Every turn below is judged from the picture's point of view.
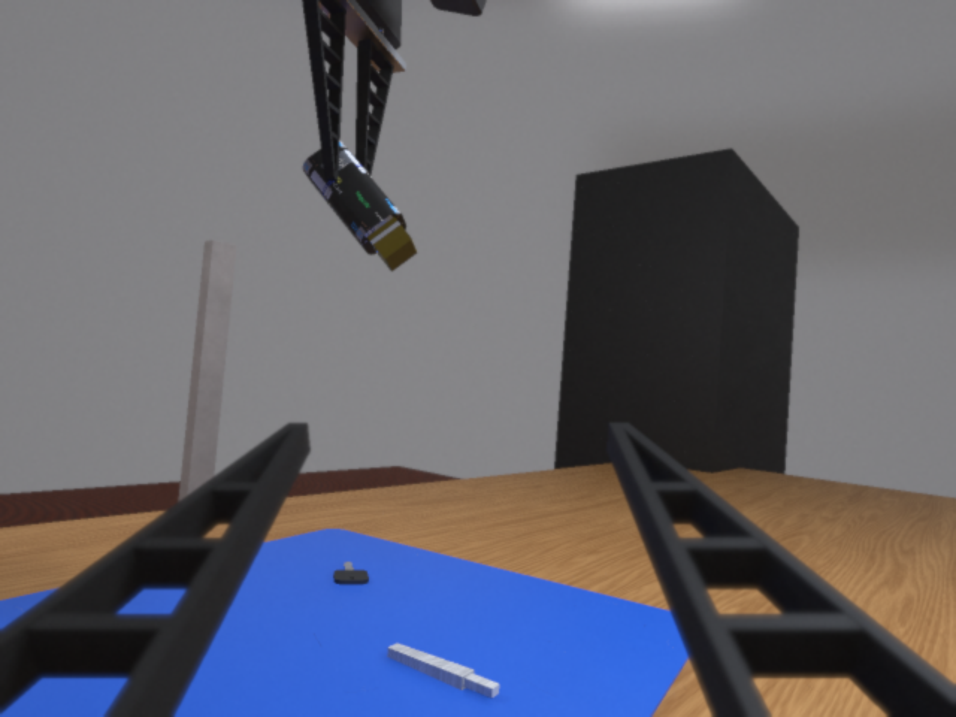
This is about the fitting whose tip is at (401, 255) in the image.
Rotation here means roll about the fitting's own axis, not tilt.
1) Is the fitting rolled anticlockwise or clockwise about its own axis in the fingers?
clockwise
